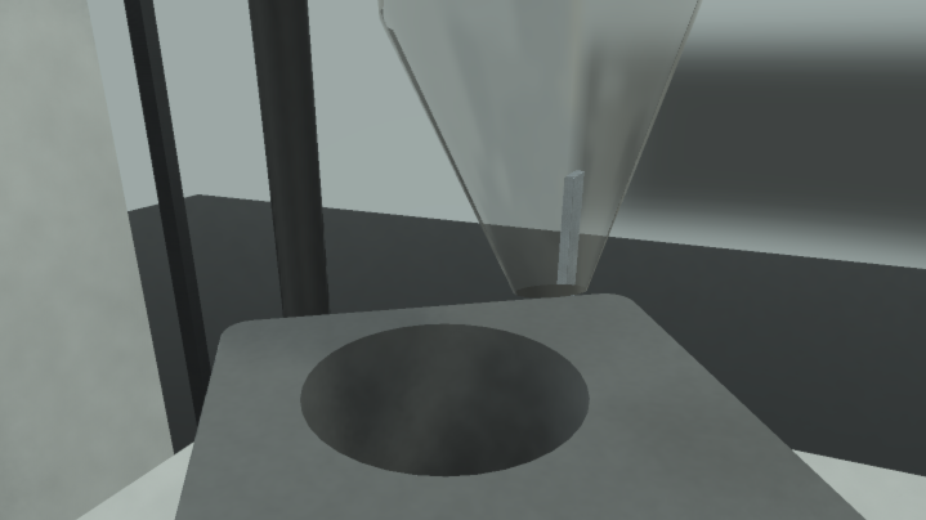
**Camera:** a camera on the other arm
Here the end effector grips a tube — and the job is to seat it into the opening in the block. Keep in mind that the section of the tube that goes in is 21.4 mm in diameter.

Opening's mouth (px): (444, 385)
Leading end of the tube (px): (550, 290)
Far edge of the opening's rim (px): (454, 324)
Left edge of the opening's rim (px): (305, 379)
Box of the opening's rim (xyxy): [301, 324, 589, 476]
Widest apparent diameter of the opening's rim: 288 px
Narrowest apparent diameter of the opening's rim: 152 px
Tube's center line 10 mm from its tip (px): (544, 149)
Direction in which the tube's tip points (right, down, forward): [0.08, 0.96, 0.25]
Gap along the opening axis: 8.3 mm
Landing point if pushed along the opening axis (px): (542, 387)
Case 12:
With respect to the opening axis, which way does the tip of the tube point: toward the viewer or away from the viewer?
Toward
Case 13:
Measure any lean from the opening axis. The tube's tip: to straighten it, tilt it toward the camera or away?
Away, by 12.7°.
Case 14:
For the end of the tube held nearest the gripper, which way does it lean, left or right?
left
